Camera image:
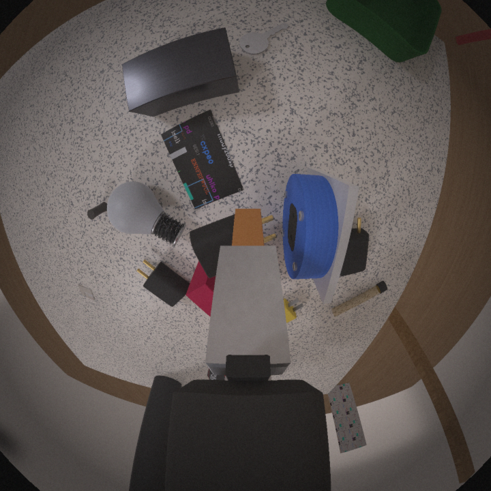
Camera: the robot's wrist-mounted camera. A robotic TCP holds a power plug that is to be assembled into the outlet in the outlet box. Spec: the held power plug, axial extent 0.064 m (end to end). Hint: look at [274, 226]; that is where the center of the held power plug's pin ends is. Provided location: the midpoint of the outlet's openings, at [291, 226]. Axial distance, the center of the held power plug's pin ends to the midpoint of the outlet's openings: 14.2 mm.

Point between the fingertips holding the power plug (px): [248, 235]
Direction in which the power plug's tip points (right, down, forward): [0.93, -0.36, 0.10]
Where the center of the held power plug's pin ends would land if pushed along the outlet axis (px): [291, 226]
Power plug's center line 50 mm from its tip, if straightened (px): [212, 226]

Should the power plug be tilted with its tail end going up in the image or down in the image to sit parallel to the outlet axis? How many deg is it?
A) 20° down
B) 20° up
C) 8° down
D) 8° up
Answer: B

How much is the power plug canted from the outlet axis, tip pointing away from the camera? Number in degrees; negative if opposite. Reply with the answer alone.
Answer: 8

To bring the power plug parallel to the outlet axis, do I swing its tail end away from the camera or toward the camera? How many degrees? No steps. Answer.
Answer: Away, 8°

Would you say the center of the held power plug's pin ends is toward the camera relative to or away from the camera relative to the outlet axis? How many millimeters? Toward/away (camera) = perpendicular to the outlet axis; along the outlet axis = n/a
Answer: Can't tell exactly from this view: probably between 11.0 mm toward and 5.0 mm away. A closer look or another angle would help.

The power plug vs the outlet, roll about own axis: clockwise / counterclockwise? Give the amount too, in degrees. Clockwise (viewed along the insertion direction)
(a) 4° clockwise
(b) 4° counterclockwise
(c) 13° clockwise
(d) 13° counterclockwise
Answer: c
